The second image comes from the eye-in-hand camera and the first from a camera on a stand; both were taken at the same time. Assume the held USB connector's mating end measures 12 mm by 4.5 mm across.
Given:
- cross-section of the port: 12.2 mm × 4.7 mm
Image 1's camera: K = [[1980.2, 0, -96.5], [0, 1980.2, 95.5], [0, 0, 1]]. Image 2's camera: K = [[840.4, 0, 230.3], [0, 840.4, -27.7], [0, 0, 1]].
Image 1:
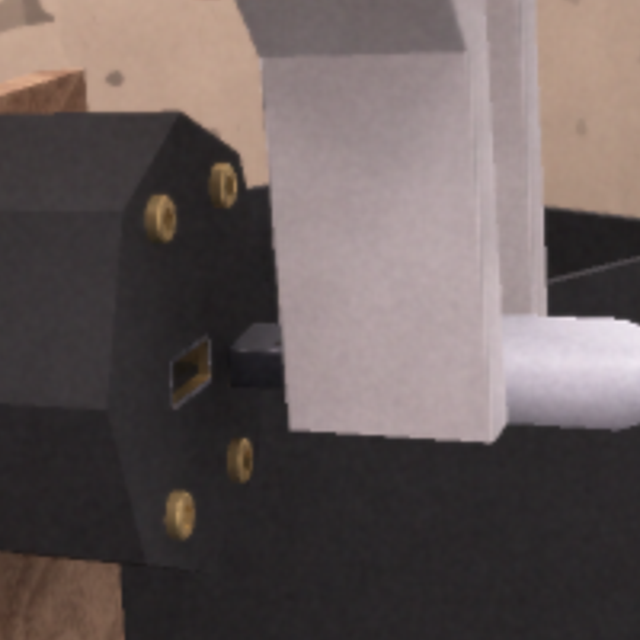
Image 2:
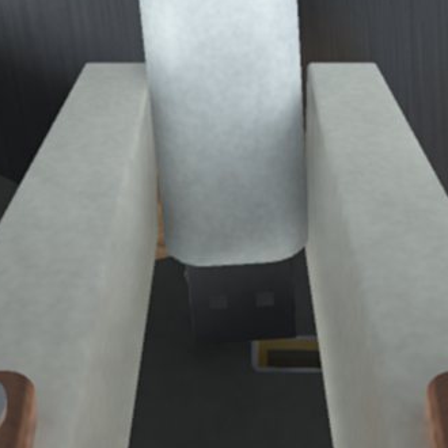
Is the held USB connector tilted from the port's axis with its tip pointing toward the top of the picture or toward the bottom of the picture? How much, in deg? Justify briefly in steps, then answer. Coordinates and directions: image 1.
Tip at [240, 353]
30 mm back along its center line: [503, 367]
If it were straight, that would be at [500, 365]
The difference has a component of 1.6 px toward the bottom of the picture
At about 9.04 px/mm, that's 1.6 / 9.04 = 0.2 mm
Its rear end leans asin(0.2 / 30) = 0° that way
Answer: 0°

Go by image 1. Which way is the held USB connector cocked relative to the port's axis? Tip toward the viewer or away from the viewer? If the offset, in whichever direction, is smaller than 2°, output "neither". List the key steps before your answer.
If it were straight, the held USB connector would be seen about 71° from end-on
It's seen about 76° from end-on
Its rear end leans 76 - 71 = 5° away from the viewer, so its tip points toward the viewer
Answer: toward

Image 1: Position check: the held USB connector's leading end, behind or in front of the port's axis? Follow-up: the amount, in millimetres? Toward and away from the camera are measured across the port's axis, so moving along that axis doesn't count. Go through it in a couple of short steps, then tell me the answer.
Image 1: tip at [240, 353], port at [190, 371]
Image 2: tip at [244, 329], port at [308, 353]
Let g be the gap along the axis, d the offset away from image 1's camera, and s the offset downward in image 1
s ≈ -2.3 mm
In image 1 it looks 5.8 mm out along the axis: 0.94 g + 0.34 d = 5.8
In image 2 it looks -7.5 mm across the axis (right is positive): -0.98 d + 0.18 s = -7.5
Solving: g = 3.6 mm, d = 7.2 mm
Answer: 7.2 mm behind
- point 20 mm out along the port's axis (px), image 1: [361, 380]
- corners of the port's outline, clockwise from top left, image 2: [256, 339], [357, 340], [362, 369], [257, 367]
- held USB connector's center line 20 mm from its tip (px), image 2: [232, 176]
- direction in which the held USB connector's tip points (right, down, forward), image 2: [0.07, 0.96, 0.26]
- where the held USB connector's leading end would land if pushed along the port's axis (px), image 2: [244, 354]
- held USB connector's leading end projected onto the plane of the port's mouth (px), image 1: [212, 352]
